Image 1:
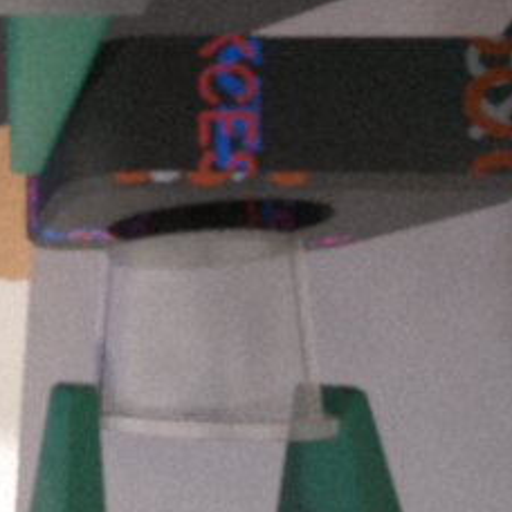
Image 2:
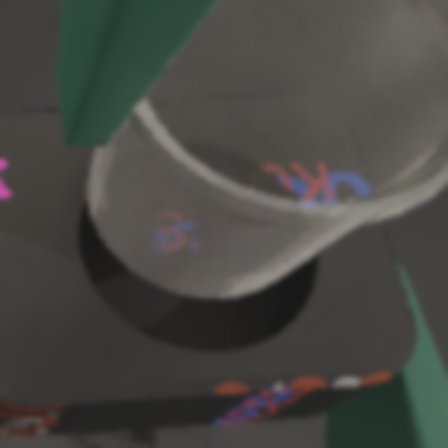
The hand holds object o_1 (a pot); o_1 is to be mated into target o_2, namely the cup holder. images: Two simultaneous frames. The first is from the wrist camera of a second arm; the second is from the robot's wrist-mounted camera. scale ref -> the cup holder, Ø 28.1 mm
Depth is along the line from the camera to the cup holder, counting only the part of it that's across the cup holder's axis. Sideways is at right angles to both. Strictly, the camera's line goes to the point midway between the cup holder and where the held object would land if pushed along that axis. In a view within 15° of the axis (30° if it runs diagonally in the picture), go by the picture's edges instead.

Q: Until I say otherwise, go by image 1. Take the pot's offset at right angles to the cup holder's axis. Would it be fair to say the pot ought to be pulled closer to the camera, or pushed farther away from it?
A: pulled
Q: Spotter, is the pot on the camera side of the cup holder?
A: No
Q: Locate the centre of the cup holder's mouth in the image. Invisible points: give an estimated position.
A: [212, 225]
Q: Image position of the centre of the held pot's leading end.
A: [195, 250]
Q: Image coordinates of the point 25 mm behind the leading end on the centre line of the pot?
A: [197, 423]
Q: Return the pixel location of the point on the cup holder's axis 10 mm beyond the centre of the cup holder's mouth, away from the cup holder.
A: [212, 298]
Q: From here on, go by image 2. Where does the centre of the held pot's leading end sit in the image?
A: [198, 197]
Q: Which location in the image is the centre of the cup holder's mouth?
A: [196, 242]
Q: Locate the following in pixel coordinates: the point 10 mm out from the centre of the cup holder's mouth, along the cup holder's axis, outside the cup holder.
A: [231, 199]
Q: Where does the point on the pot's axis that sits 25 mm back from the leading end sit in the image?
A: [302, 54]
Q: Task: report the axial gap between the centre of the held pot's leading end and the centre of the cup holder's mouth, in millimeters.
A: 2.6 mm
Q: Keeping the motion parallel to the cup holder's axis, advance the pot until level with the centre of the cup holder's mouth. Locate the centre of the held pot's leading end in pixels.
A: [190, 208]
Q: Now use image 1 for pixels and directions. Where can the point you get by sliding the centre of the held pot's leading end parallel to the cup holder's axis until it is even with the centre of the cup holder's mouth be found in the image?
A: [195, 232]
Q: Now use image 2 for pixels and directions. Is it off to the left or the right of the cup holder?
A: left
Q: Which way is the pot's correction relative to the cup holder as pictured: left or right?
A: Right
